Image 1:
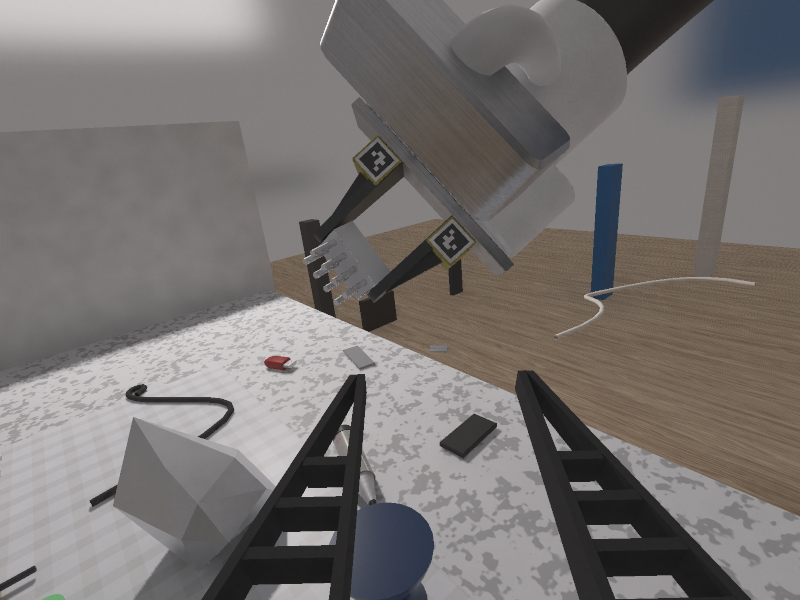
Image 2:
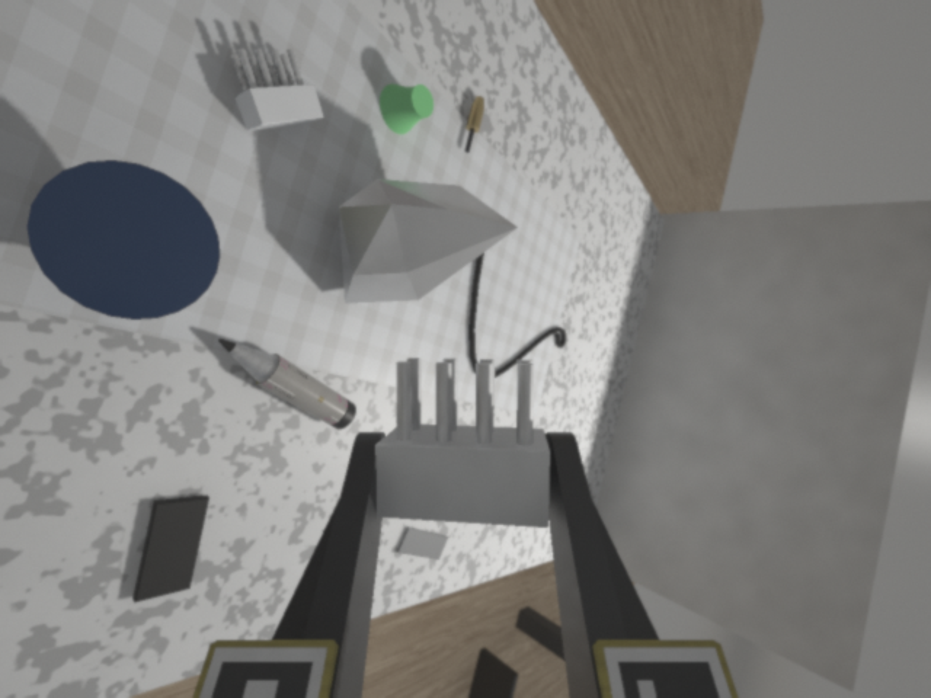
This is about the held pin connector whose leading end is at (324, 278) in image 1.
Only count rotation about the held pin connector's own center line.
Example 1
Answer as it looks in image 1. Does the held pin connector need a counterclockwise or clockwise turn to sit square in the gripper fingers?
counterclockwise
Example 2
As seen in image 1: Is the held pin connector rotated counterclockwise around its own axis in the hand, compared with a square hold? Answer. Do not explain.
no
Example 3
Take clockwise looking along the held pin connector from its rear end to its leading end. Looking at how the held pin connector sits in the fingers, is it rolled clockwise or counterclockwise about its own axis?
counterclockwise
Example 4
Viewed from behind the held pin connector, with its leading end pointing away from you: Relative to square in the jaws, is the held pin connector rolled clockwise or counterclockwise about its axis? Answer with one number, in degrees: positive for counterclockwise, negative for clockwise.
+7.0
